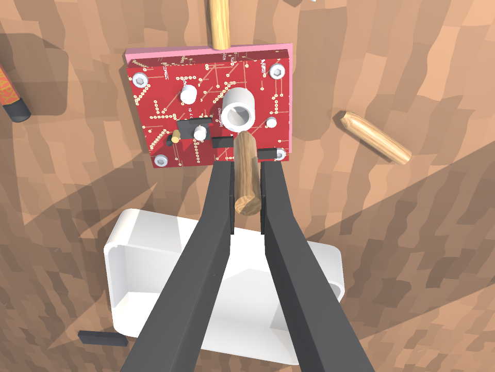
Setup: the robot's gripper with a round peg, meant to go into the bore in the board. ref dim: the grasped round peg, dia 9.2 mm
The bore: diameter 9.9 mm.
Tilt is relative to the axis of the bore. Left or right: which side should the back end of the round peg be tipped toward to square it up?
Left
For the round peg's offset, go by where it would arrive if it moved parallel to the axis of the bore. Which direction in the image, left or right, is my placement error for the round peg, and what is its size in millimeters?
Right, 2.8 mm
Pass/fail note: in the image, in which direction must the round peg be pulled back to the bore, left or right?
Left
